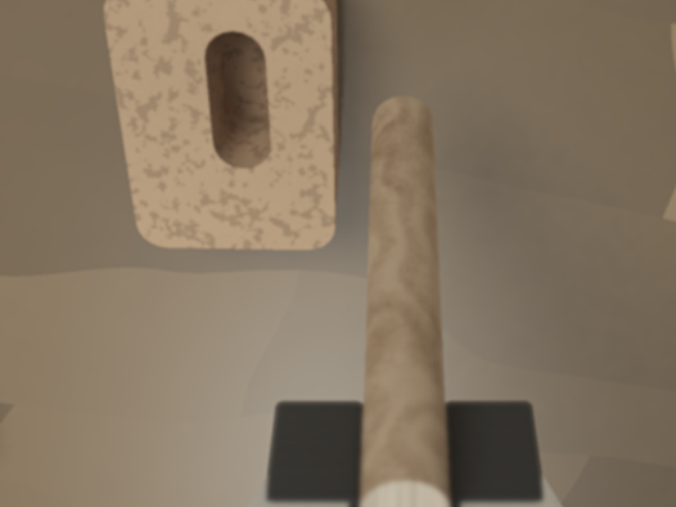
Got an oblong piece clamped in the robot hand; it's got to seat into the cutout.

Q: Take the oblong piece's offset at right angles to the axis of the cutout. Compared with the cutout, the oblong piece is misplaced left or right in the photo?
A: Right
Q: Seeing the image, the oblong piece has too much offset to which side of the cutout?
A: The right
